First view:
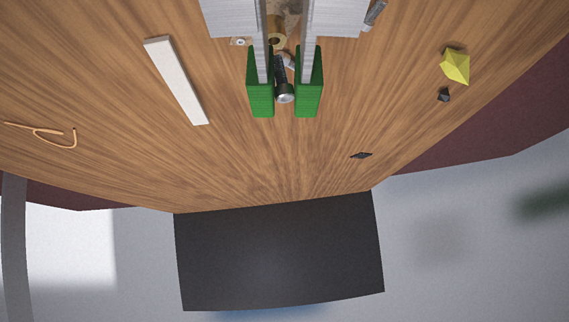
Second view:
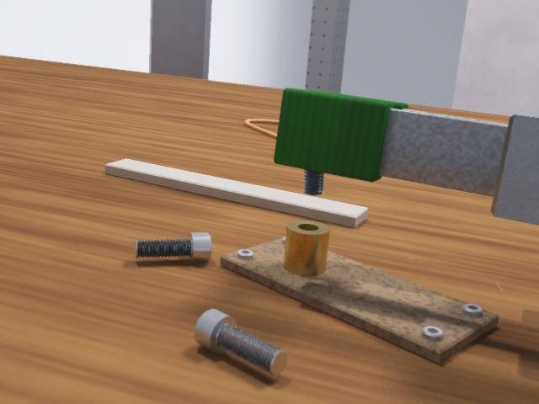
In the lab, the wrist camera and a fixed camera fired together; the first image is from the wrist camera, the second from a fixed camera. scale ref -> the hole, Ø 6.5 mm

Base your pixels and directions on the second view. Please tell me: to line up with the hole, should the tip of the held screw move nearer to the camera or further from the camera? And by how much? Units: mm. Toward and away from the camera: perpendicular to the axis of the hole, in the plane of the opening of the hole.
Further, 0.2 mm
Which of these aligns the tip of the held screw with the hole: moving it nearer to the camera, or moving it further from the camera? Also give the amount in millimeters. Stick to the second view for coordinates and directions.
Further, 0.2 mm
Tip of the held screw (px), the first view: (276, 57)
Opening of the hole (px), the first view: (274, 41)
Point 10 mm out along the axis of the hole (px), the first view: (276, 56)
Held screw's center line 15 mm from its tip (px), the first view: (282, 83)
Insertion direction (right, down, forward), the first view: [-0.12, -0.96, 0.25]
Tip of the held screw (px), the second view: (313, 192)
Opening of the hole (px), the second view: (308, 227)
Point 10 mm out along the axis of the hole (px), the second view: (311, 195)
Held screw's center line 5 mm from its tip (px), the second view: (313, 176)
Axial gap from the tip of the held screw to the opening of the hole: 10.9 mm
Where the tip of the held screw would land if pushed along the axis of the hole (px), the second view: (310, 227)
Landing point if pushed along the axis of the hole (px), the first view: (274, 40)
